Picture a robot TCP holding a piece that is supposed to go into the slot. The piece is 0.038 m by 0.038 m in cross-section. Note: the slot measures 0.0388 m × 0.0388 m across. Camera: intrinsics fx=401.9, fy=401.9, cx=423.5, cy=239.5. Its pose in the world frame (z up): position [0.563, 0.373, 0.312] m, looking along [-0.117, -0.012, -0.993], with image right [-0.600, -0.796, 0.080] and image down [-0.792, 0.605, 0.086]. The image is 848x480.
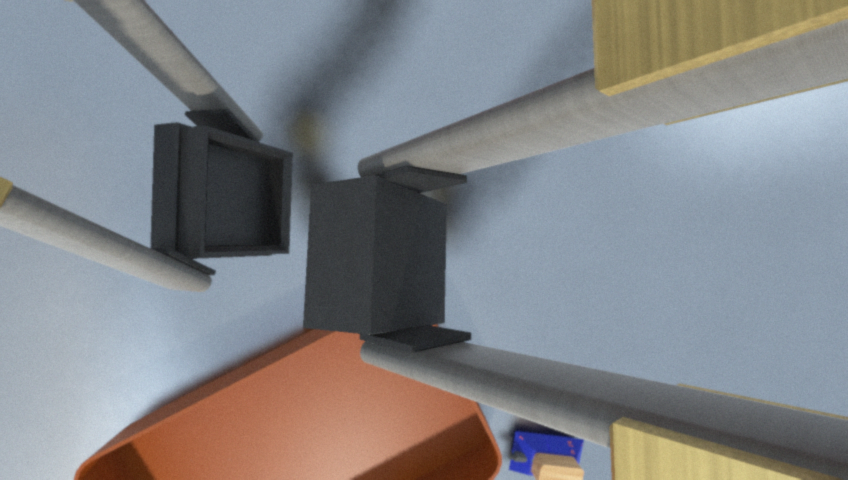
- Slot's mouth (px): [252, 198]
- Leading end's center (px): [353, 259]
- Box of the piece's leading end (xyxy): [302, 184, 391, 327]
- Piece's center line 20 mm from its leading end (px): [408, 258]
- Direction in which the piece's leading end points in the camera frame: [-0.86, 0.03, 0.50]
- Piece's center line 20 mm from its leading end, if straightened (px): [413, 263]
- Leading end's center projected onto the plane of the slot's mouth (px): [210, 250]
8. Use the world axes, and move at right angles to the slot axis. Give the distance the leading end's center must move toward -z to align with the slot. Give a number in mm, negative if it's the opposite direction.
18
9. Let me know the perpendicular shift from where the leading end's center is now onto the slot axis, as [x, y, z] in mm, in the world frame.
[9.7, -18.8, -18.4]
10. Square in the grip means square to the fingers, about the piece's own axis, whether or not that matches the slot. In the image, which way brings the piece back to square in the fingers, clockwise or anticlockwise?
anticlockwise
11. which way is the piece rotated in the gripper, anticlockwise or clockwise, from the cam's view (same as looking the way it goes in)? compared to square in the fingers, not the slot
clockwise
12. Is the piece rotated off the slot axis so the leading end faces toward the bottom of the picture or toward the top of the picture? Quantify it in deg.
Down, 4 deg
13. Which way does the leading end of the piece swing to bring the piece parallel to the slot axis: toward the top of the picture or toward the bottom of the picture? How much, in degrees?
Up, 4 deg
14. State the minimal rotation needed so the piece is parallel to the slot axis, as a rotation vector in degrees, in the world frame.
[5, -7, -4]
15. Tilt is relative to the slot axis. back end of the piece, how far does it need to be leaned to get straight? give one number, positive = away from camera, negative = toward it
+9°
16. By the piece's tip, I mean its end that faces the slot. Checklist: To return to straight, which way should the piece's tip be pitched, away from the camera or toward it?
The tip should be pitched 9° toward the camera.
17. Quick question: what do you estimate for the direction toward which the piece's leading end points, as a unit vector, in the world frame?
[0.43, 0.70, -0.57]
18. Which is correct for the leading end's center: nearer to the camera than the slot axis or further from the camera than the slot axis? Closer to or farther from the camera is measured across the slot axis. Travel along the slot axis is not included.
Nearer
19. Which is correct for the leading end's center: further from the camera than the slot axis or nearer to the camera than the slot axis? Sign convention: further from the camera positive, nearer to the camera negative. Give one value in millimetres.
-19
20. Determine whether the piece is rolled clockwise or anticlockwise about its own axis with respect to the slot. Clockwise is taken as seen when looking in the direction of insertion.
Clockwise
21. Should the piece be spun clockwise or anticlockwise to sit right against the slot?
anticlockwise
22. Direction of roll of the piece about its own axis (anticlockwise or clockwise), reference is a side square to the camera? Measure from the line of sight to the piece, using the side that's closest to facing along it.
Clockwise
